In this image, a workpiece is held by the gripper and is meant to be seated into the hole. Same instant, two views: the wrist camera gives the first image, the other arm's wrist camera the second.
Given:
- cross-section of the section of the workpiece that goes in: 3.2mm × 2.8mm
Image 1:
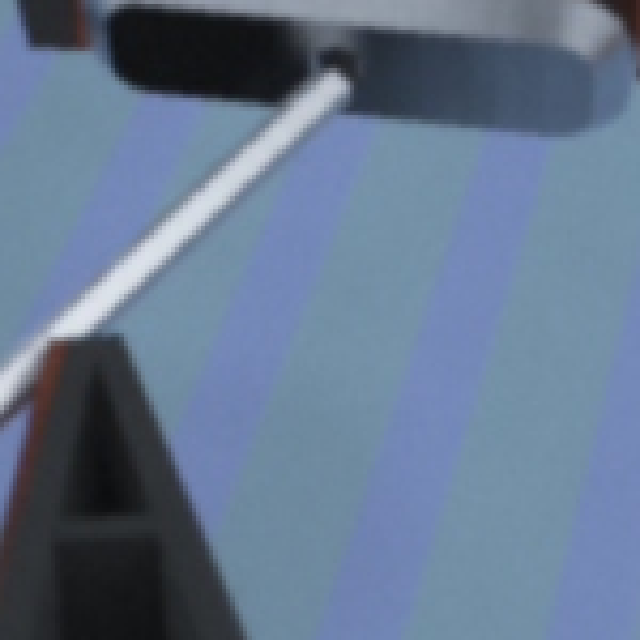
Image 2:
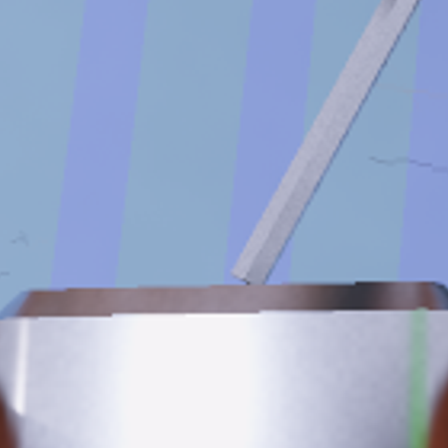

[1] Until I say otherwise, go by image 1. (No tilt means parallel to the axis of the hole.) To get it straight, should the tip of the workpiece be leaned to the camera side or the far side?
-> Lean it 5.2° to the far side.

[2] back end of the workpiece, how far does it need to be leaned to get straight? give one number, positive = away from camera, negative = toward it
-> -5.2°

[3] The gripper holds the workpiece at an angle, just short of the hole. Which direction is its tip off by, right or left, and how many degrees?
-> Right, 28.1 degrees

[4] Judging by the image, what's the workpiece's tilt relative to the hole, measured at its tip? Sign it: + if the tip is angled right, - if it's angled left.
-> 28.1°

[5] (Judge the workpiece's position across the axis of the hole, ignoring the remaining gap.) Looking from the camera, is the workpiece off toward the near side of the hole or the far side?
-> Far side

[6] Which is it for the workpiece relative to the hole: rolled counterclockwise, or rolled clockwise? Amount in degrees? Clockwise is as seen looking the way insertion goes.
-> Hard to tell from this view: somewhere between 24.0 deg clockwise and 9.0 deg counterclockwise. I'd look again from closer, or from another side.
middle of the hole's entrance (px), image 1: x=336, y=66
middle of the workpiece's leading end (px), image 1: x=335, y=84
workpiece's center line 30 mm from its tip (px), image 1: x=42, y=355
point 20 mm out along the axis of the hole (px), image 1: x=283, y=287
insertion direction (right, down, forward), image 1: [0.19, -0.61, 0.77]
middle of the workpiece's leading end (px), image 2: x=245, y=283
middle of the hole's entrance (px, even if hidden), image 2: x=243, y=290
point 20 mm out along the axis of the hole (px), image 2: x=250, y=56
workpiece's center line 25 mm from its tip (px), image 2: x=387, y=24
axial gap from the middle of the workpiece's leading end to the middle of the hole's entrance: 1 mm
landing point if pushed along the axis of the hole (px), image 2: x=245, y=292
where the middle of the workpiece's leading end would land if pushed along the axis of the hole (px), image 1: x=337, y=77
